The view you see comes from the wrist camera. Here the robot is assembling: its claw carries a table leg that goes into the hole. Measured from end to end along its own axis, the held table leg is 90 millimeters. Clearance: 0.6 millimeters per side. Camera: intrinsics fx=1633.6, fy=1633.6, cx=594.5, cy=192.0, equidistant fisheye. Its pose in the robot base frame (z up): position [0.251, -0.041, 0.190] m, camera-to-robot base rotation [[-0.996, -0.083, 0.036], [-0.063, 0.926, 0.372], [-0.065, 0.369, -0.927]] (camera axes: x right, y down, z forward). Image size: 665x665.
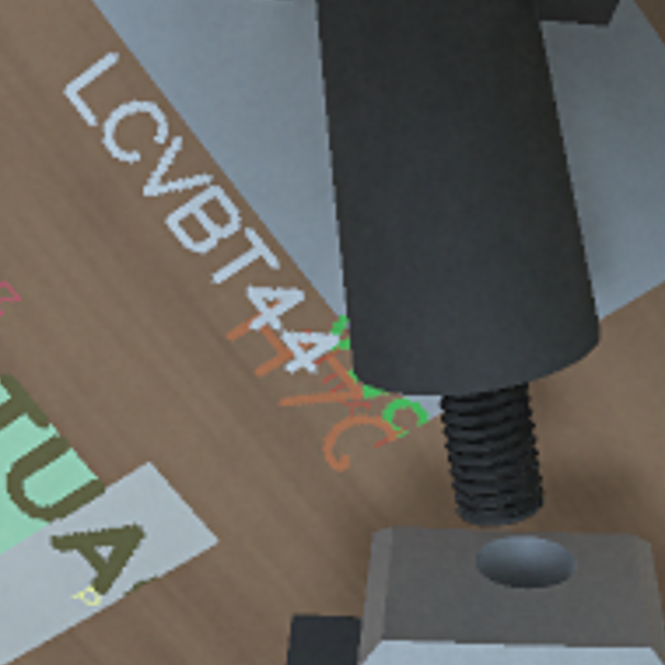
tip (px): [501, 508]
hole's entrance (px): [525, 562]
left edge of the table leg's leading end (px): [458, 513]
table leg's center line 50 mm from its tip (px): [433, 60]
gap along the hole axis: 5 mm
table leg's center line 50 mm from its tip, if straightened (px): [525, 63]

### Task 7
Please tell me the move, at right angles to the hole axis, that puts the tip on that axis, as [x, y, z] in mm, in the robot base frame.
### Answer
[-3.1, -0.2, 2.2]

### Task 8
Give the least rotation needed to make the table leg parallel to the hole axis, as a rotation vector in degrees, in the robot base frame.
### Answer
[-3, 1, -11]

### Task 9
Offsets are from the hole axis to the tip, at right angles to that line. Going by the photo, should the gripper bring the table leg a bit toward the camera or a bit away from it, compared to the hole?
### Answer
A bit toward the camera, 2 mm.

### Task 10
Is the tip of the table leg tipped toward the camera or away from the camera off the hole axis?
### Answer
toward

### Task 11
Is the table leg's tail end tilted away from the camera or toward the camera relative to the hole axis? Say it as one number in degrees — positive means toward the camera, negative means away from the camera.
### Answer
-4.1

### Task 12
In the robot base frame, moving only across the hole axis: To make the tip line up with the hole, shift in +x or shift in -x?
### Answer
-x

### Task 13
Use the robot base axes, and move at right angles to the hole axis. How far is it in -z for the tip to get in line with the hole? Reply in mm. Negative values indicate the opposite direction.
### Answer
-2

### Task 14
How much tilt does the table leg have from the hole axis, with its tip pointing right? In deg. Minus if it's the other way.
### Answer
10.8
